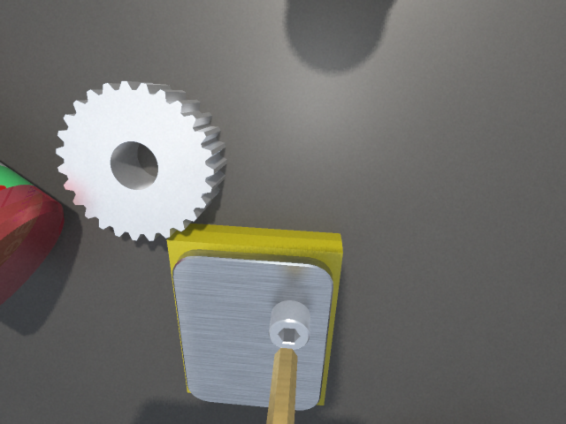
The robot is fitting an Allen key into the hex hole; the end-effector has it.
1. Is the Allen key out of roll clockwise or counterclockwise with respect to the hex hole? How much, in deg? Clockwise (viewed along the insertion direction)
0 deg
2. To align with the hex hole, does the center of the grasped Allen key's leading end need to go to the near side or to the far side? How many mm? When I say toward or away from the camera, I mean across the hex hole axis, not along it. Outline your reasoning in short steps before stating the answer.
Tip at (286, 354), hex hole at (288, 336)
Gap along the axis ≈ 7.8 mm
Pushed straight in, it lands at (288, 330)
Its miss has a component of 5.6 px to the near side
Scale that way ≈ 2.79 px/mm
Offset = 5.6 / 2.79 = 2.0 mm
Answer: 2.0 mm to the far side
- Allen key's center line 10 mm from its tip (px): (283, 390)
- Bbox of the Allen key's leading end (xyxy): [275, 346, 297, 361]
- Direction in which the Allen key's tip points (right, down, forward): [0.08, -0.47, 0.88]
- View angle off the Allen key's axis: 49 deg
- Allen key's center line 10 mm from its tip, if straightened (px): (282, 390)
